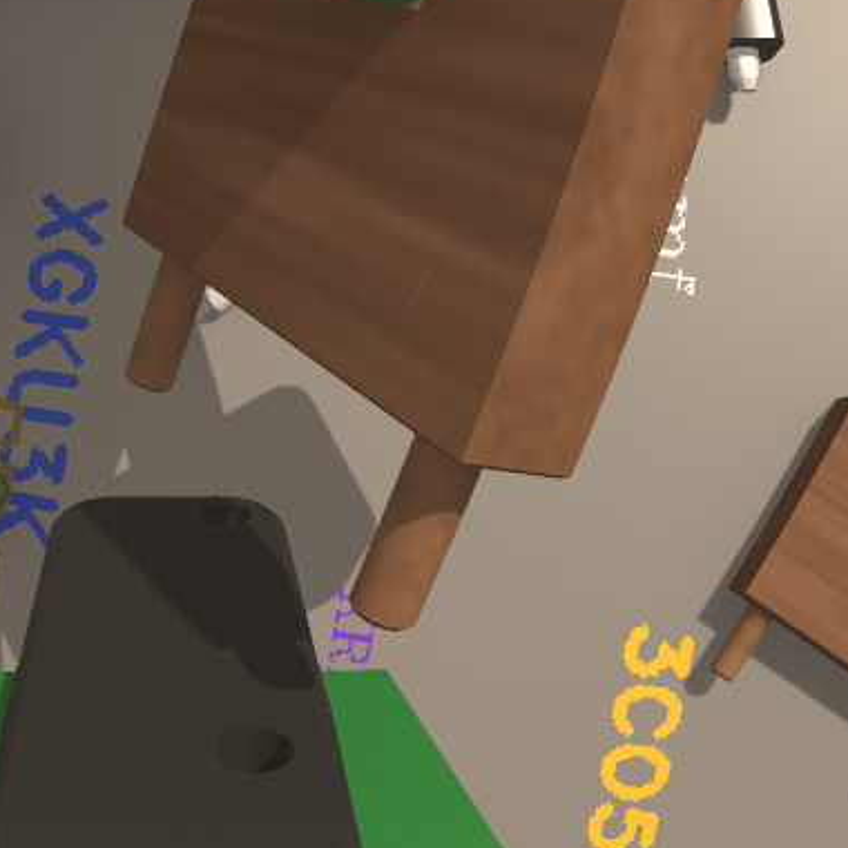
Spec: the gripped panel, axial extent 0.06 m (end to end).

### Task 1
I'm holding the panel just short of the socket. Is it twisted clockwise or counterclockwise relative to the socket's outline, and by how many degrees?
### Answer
Counterclockwise, 24 degrees.
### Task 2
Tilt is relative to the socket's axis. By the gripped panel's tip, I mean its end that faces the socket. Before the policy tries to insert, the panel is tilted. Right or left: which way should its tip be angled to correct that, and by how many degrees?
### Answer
Right, 18 degrees
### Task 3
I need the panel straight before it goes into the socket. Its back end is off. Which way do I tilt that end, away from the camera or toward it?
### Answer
Toward the camera.
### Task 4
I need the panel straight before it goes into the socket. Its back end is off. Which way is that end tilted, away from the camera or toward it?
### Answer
Away from the camera.
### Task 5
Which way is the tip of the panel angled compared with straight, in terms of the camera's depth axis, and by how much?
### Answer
Toward the camera, 2°
